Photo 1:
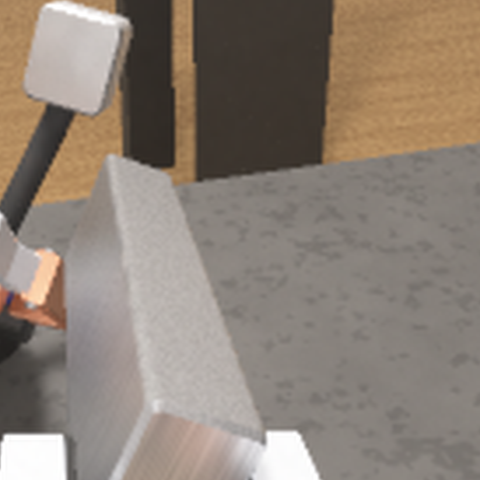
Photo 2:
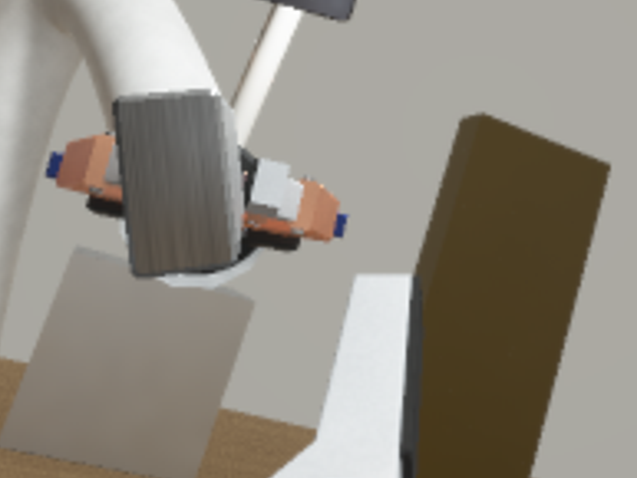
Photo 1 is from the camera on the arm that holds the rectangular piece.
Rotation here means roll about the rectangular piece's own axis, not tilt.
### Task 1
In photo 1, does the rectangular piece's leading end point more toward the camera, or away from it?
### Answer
Away
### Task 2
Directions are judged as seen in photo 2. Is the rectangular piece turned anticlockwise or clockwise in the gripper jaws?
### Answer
Anticlockwise
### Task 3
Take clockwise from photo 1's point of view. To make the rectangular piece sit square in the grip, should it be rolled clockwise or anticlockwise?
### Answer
Anticlockwise
